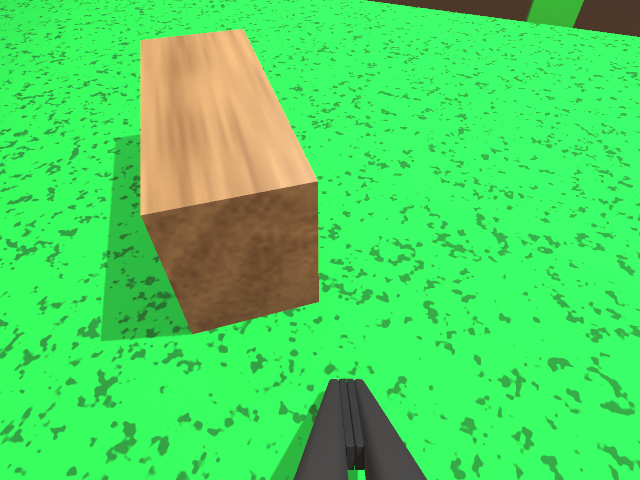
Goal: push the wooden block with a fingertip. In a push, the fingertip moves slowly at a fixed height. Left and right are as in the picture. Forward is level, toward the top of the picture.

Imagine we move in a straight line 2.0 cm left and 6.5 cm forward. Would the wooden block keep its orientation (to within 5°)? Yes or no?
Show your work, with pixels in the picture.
The push goes from [346, 387] to [295, 246].
In the picture, it goes mostly up.
The center of mass is at [221, 159]. Projected to the push's height, it's at [230, 202].
The push's line passes right of the center of mass.
Pushing up, right of the center of mass, turns it counterclockwise.
Answer: No

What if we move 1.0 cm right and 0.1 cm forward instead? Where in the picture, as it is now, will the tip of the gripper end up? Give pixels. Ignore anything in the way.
[377, 386]

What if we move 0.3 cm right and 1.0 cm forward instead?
[354, 359]

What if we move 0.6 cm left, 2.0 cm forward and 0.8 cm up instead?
[328, 323]

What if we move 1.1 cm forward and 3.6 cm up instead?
[349, 296]

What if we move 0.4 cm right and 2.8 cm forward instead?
[353, 316]

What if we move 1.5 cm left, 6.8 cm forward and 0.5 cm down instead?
[307, 248]
